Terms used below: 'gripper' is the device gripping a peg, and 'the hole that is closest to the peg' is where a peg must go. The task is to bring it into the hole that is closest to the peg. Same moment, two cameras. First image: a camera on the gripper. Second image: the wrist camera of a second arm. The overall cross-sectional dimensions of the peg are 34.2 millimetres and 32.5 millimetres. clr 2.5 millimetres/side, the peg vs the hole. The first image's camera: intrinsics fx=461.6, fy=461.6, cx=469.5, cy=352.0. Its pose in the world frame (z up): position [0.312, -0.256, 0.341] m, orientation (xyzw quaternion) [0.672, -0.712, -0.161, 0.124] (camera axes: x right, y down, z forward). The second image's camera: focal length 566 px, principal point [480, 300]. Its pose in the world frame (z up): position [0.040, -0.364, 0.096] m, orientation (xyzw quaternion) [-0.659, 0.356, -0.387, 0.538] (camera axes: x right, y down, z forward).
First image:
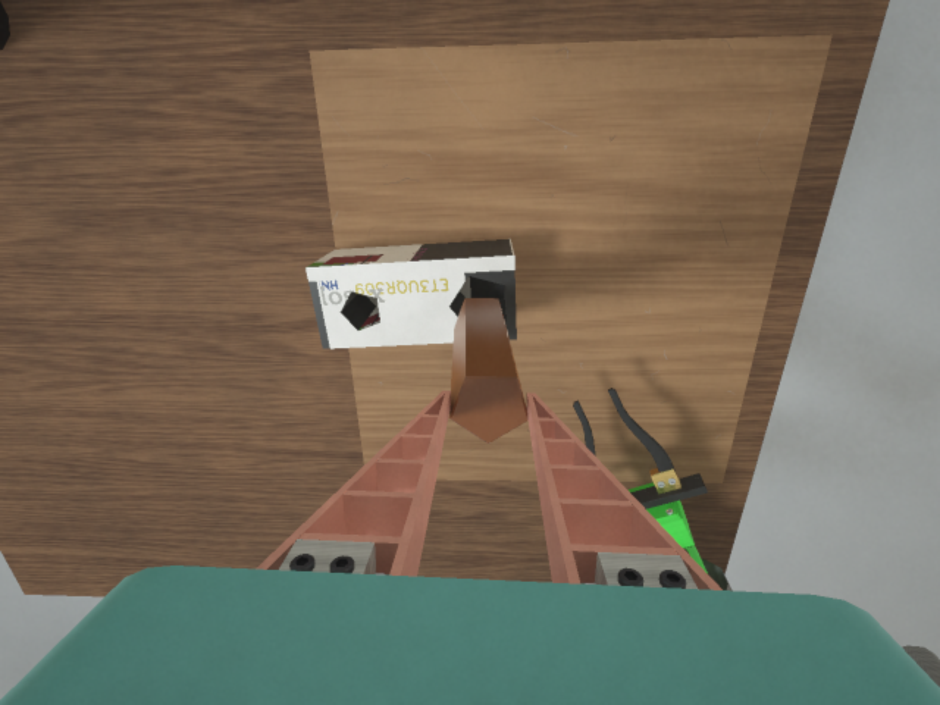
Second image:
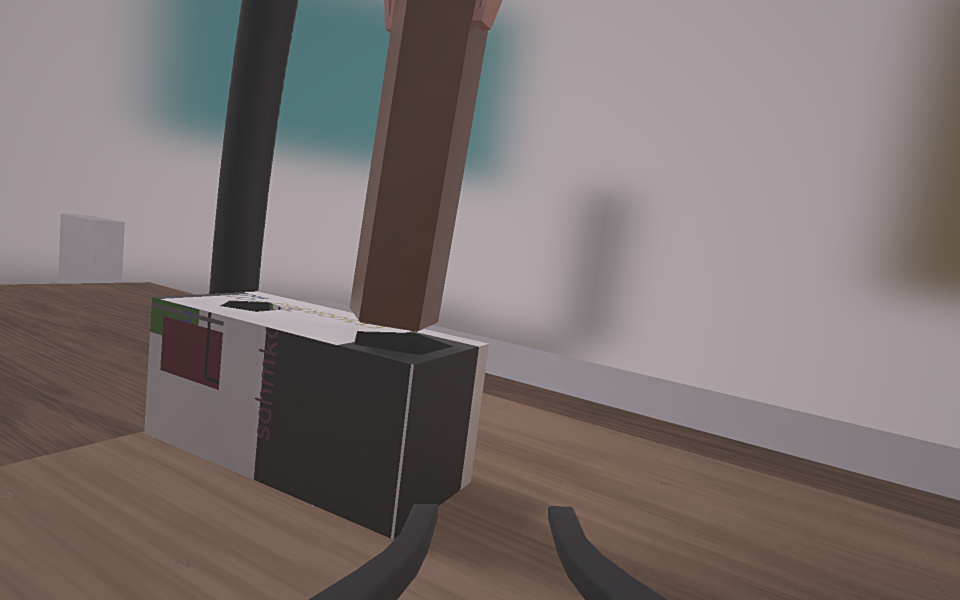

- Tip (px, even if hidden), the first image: [480, 319]
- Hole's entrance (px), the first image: [480, 305]
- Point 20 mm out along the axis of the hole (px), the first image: [479, 314]
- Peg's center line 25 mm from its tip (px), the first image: [482, 333]
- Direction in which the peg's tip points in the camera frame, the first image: [-0.01, -0.39, 0.92]
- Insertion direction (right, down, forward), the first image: [0.04, -0.40, 0.92]
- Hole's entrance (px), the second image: [400, 341]
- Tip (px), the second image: [392, 320]
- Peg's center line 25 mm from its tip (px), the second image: [402, 254]
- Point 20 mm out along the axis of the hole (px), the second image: [406, 290]
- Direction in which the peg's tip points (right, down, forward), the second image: [-0.18, 0.97, 0.14]
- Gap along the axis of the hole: 9.0 mm
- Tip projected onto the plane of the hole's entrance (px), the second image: [389, 343]
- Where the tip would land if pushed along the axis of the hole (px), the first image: [481, 315]

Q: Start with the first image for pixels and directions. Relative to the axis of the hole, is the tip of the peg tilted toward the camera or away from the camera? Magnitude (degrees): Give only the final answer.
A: 0.7° away

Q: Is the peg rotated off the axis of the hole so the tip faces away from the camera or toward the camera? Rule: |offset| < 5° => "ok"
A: ok

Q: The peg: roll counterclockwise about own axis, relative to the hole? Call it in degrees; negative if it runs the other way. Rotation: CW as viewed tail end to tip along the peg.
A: 12.5

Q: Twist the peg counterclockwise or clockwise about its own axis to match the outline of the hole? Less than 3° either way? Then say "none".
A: Clockwise

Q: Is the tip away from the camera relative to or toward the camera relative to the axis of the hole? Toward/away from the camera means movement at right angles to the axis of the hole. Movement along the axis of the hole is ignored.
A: Away
